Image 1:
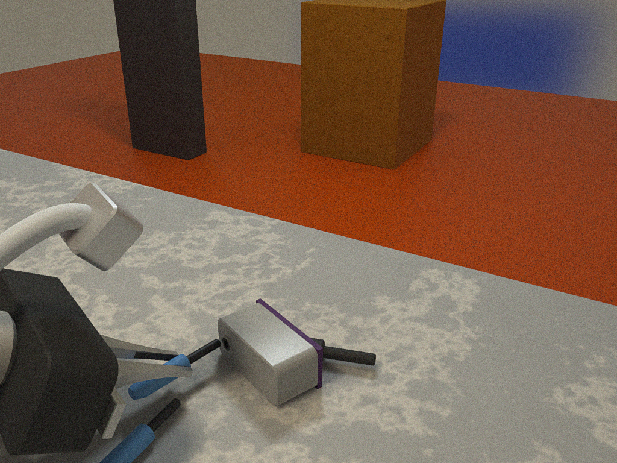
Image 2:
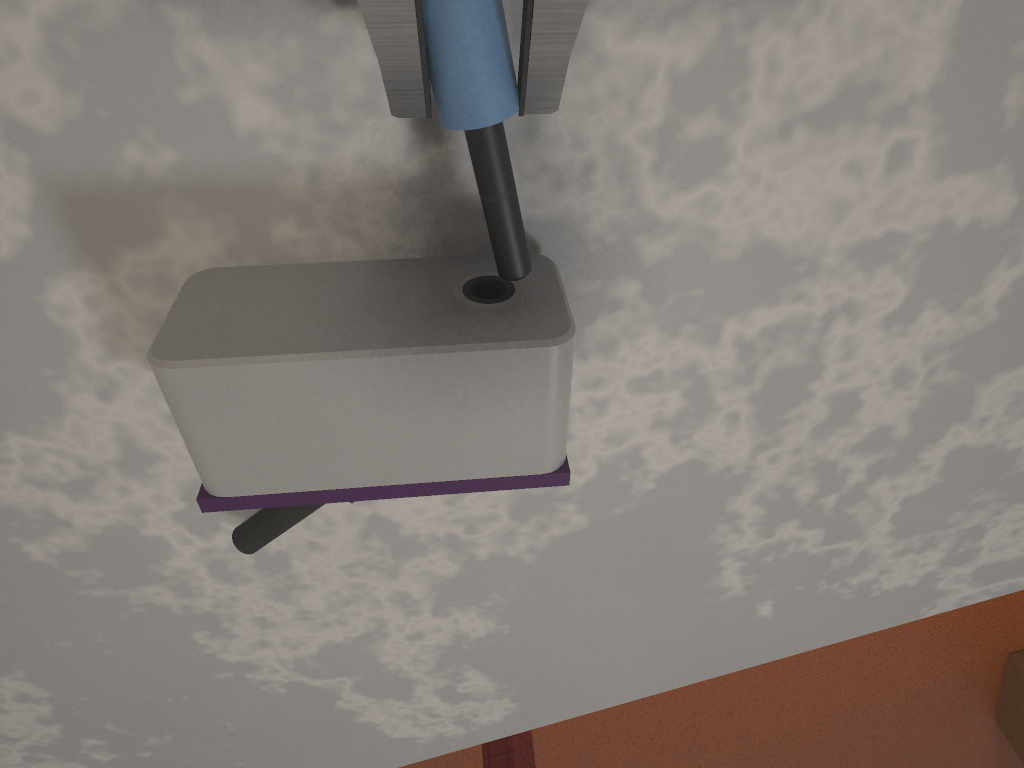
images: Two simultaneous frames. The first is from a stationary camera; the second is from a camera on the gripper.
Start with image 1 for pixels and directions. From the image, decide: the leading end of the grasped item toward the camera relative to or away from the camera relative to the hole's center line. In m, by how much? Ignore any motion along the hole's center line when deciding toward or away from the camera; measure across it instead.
away, 0.0039 m
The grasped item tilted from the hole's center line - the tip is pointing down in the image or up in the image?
up
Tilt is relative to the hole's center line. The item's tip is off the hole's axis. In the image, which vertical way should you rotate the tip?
Down
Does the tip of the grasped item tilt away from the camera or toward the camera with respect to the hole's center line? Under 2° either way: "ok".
away
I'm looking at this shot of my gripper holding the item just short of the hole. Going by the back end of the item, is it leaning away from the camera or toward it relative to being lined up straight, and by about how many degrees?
Toward the camera, 8.5°
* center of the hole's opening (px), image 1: (225, 344)
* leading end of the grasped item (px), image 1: (218, 342)
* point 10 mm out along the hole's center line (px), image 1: (213, 349)
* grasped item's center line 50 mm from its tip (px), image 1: (160, 376)
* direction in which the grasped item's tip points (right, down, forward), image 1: [0.66, -0.33, 0.68]
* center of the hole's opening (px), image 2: (488, 289)
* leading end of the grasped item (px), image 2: (515, 274)
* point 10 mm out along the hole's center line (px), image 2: (487, 241)
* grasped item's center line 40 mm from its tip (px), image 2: (465, 45)
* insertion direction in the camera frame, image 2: [0.00, 0.77, 0.64]
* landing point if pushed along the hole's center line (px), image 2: (515, 288)
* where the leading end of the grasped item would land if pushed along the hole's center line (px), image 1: (222, 340)
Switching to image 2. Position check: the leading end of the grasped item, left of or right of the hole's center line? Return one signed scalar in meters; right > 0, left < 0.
0.0051
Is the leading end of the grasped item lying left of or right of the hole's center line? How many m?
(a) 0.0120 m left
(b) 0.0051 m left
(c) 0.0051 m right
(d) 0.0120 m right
c
